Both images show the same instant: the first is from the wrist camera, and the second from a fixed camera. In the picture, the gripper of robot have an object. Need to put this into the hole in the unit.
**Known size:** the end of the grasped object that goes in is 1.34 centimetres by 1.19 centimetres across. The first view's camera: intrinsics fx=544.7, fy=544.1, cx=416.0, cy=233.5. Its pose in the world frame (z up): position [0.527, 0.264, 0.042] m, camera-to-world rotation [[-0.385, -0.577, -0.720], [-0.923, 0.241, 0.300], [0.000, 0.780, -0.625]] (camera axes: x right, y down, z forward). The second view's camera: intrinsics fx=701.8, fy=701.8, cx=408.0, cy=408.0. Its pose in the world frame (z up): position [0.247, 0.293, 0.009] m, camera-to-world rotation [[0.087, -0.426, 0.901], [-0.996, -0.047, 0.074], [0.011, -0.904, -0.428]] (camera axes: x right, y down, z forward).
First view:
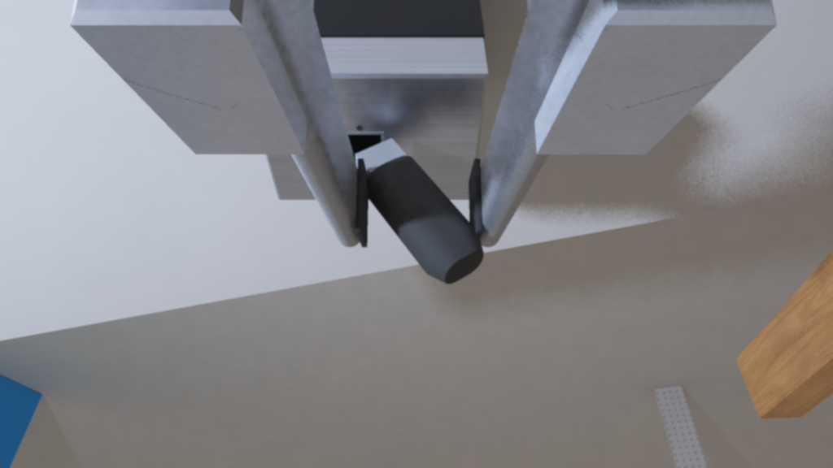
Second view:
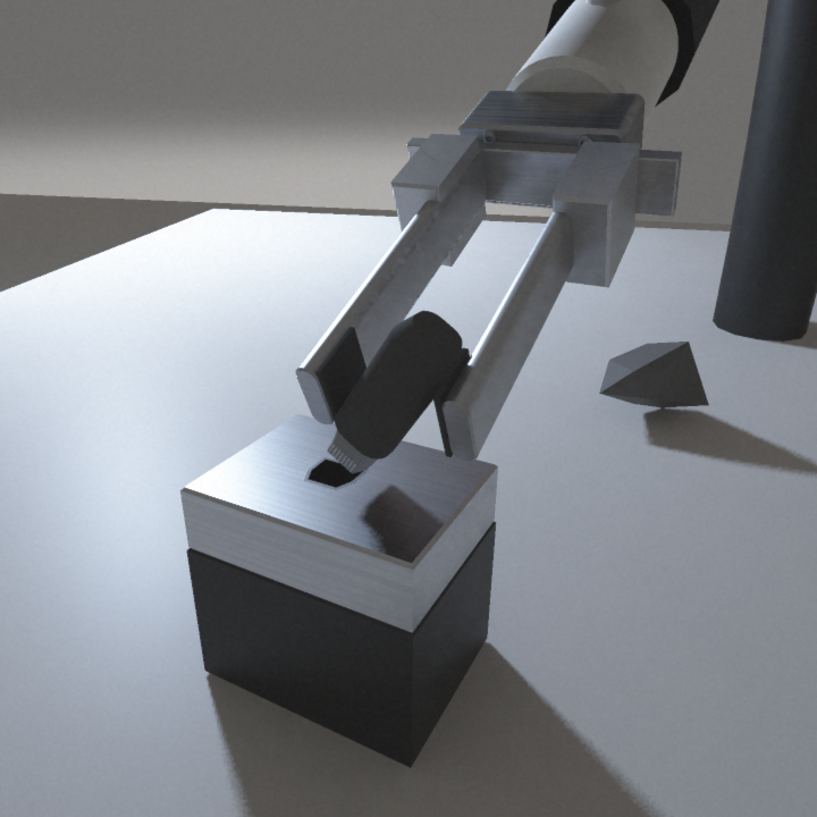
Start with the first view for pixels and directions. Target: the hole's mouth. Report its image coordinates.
(361, 148)

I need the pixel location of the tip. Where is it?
(374, 158)

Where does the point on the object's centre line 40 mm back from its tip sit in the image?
(444, 243)

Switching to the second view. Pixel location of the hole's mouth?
(333, 473)

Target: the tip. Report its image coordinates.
(350, 452)

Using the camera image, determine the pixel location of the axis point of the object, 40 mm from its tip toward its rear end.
(418, 358)

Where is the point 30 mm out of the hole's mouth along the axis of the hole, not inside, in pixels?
(329, 377)

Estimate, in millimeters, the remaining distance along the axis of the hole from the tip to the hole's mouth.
7.2 mm

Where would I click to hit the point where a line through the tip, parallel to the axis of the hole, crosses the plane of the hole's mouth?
(351, 474)

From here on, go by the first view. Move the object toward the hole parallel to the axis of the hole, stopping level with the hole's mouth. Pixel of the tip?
(375, 143)

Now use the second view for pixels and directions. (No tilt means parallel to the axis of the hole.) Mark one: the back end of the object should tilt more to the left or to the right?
left

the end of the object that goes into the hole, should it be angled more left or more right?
right

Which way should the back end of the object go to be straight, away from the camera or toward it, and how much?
Away from the camera, 22.1 degrees.

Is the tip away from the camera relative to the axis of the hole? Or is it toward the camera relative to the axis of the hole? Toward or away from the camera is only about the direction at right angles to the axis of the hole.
Toward

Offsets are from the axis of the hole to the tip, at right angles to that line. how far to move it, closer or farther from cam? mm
farther, 1.0 mm

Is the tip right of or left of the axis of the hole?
Right

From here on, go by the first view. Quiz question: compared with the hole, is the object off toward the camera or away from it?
Toward it

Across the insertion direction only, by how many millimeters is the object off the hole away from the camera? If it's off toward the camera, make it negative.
-2.6 mm
